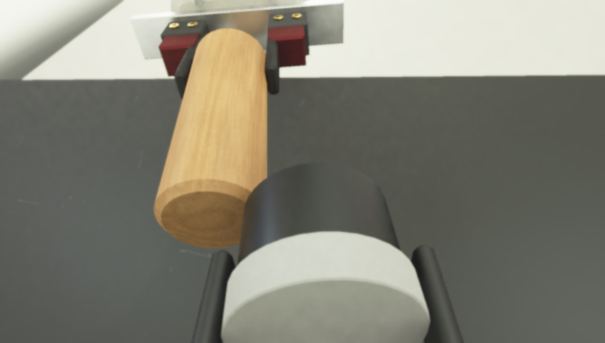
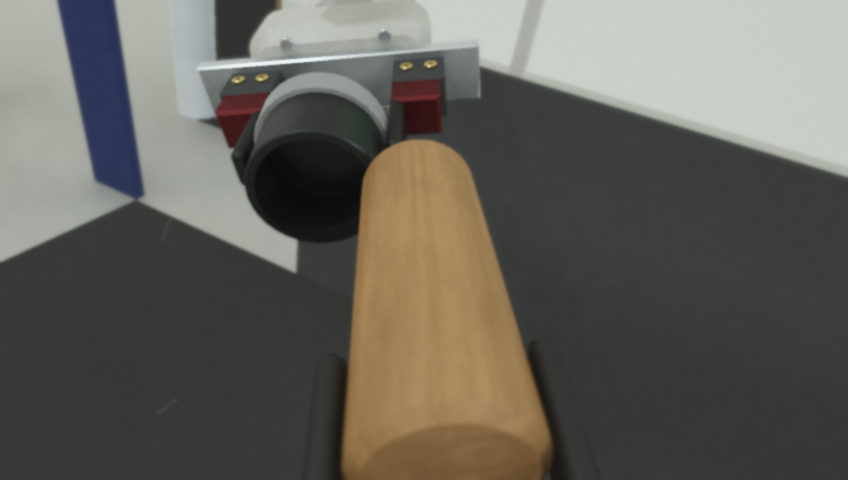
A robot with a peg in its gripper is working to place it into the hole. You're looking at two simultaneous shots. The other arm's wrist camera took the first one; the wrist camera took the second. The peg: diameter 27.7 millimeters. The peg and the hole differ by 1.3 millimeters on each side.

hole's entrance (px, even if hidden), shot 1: (315, 217)
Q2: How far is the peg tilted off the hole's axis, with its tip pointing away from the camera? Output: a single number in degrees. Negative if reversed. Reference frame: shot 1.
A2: +6
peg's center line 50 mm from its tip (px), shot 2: (432, 325)
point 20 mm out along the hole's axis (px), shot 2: (306, 243)
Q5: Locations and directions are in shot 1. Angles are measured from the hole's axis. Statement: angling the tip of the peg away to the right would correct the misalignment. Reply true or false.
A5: false
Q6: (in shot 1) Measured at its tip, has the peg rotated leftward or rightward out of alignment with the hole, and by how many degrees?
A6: Rightward, 2°
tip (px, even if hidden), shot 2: (417, 187)
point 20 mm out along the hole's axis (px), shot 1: (310, 165)
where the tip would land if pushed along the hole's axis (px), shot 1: (210, 226)
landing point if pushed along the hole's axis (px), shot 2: (417, 184)
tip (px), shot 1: (210, 222)
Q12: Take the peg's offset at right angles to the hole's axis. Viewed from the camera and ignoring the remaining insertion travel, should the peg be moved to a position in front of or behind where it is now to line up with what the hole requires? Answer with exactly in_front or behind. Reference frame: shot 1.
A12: in_front
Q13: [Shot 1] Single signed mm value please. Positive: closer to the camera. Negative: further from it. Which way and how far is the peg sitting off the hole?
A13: -5.0
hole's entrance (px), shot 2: (315, 192)
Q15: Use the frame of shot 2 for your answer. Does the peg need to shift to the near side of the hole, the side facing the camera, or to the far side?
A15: far
